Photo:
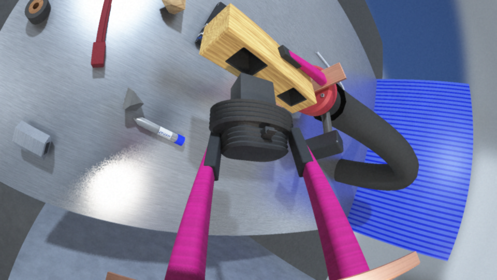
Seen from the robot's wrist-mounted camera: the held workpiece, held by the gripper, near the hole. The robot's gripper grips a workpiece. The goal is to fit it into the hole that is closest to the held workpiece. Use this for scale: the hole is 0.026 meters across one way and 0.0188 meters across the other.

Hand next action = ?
Twist the workpiece 21° clockwise, as seen from its back end. Shift the workpiece 3 mm left and 3 mm toward the camera. Then slide it straight in.
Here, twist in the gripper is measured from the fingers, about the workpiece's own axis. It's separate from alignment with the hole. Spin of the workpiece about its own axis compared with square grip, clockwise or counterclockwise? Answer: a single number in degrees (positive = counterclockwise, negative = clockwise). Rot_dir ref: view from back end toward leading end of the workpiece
-26
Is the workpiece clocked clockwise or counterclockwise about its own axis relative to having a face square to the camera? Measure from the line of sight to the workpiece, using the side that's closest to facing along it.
Clockwise
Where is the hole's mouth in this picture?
(246, 63)
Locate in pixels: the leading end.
(251, 84)
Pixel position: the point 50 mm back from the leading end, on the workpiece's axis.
(254, 148)
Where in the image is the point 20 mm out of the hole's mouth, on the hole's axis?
(247, 82)
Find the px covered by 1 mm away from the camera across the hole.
0.9
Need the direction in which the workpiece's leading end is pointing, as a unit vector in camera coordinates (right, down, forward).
[-0.03, -0.92, 0.38]
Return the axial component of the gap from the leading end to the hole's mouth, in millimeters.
19 mm
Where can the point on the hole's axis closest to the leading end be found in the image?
(247, 81)
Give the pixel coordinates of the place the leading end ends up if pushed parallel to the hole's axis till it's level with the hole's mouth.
(250, 65)
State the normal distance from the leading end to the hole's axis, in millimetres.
4 mm
